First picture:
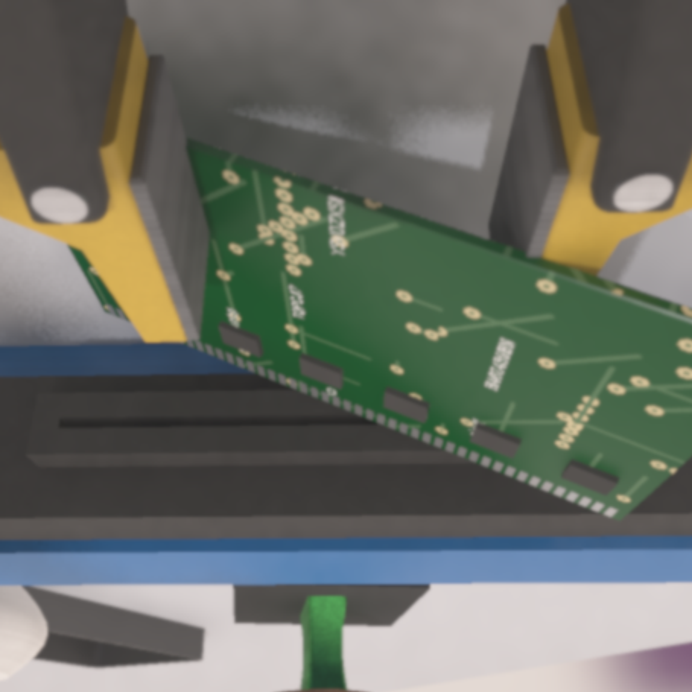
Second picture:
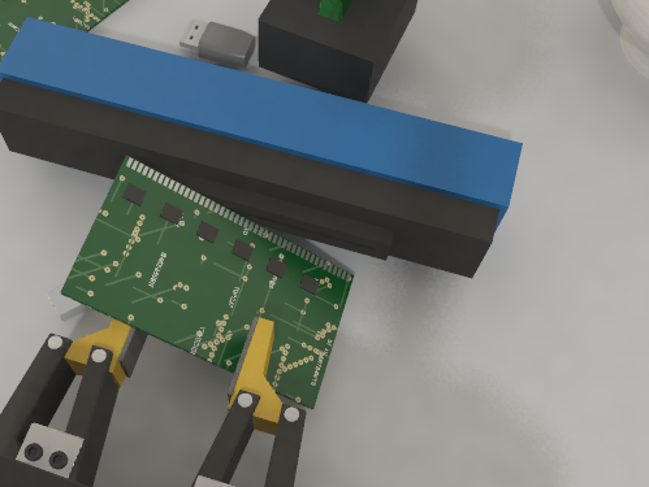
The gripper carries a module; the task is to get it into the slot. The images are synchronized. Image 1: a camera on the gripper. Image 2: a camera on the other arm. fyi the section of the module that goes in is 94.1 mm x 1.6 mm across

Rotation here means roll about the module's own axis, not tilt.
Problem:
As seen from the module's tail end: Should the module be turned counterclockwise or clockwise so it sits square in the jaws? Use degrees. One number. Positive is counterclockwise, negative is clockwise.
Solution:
24

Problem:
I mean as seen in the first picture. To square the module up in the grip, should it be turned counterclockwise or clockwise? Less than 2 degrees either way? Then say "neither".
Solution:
Counterclockwise

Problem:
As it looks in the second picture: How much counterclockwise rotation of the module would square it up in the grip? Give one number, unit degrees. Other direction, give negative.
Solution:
24

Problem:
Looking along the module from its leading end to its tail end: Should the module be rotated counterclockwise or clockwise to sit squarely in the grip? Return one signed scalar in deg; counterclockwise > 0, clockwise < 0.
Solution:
-24
